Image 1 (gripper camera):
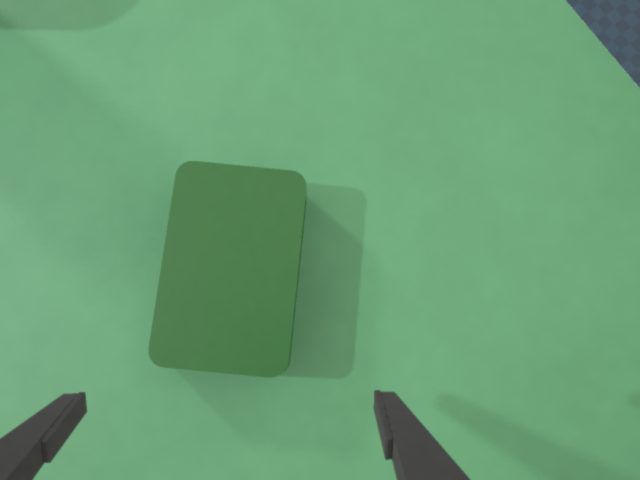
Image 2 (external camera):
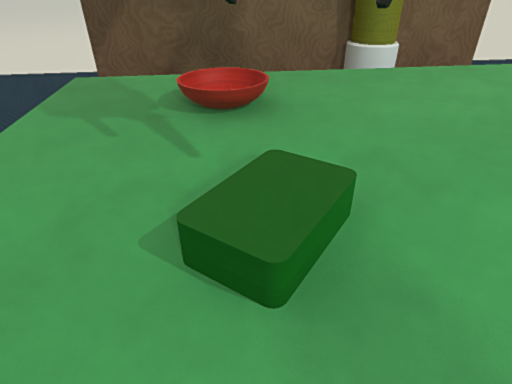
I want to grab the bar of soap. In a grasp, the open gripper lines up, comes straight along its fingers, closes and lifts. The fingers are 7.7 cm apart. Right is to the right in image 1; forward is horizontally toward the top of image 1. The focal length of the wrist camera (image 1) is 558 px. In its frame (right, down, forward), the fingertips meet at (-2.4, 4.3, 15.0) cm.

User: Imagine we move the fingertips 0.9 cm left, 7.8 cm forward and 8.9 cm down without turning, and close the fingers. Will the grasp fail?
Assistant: No

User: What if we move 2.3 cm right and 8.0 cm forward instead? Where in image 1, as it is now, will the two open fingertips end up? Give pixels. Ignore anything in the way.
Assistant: (189, 123) and (445, 125)
